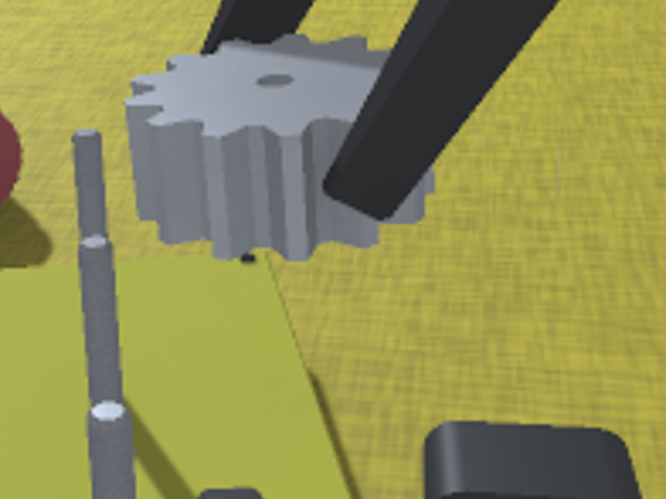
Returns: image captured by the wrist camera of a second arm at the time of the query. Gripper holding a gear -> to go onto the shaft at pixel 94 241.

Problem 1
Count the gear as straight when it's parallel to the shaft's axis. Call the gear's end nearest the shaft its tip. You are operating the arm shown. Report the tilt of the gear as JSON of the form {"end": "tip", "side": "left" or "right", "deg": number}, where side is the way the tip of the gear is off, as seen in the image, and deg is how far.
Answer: {"end": "tip", "side": "right", "deg": 3}
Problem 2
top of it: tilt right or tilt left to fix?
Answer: right
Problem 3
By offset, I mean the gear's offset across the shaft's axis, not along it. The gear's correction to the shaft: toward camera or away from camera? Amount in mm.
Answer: Toward camera, 12.0 mm.
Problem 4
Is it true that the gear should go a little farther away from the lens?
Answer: No
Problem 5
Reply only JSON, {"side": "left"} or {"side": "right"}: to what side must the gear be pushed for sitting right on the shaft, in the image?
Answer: {"side": "left"}
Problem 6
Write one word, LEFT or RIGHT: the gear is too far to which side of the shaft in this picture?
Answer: RIGHT
